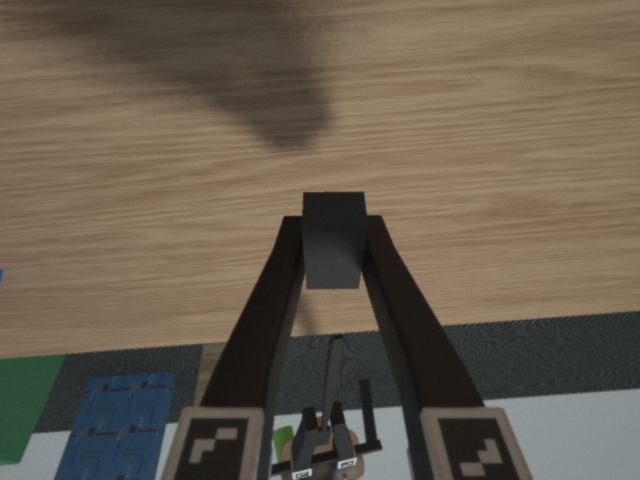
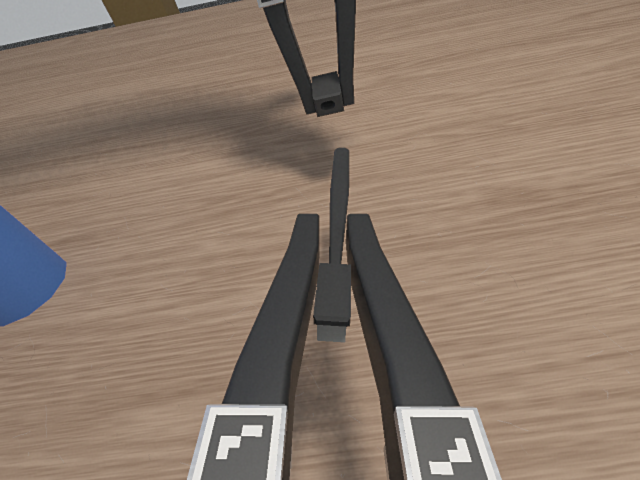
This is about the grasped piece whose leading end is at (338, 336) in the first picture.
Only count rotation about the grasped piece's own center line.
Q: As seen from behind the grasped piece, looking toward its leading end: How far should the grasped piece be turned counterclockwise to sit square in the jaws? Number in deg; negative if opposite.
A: +0.4
